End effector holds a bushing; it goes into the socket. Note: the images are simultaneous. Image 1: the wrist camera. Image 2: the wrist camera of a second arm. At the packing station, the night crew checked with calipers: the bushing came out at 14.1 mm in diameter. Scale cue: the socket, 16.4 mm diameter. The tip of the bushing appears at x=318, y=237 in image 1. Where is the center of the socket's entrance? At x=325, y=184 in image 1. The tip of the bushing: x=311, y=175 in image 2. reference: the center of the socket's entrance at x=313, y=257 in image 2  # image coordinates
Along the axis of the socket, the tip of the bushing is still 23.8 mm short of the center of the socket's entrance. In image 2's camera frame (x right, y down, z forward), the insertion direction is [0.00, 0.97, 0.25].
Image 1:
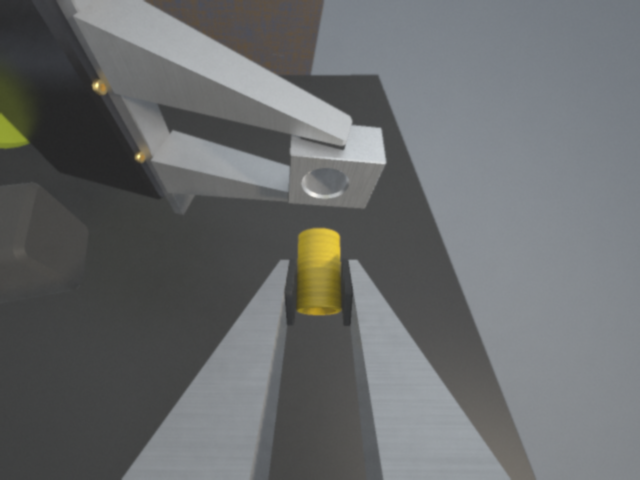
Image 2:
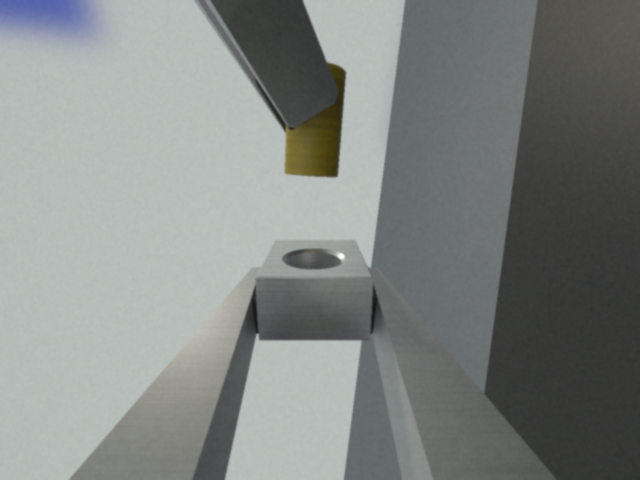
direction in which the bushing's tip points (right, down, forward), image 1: [0.00, -0.90, 0.43]
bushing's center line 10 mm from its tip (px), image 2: x=313, y=134

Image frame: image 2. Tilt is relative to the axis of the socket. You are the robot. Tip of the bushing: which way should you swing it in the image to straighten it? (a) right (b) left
a

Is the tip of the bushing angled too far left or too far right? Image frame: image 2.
Too far left
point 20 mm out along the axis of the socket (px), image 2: x=313, y=188
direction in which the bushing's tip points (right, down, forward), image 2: [-0.06, 0.97, 0.24]
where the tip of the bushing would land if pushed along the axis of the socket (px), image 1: x=319, y=182

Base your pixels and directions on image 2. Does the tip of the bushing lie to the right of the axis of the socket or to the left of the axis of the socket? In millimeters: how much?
0.6 mm left

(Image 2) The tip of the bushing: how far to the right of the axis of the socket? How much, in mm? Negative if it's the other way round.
-0.6
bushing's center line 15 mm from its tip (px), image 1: x=318, y=279
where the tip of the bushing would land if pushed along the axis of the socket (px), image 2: x=311, y=260
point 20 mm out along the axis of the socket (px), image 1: x=325, y=229

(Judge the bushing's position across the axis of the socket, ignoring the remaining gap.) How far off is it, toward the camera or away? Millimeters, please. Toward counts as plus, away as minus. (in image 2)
+2.5 mm
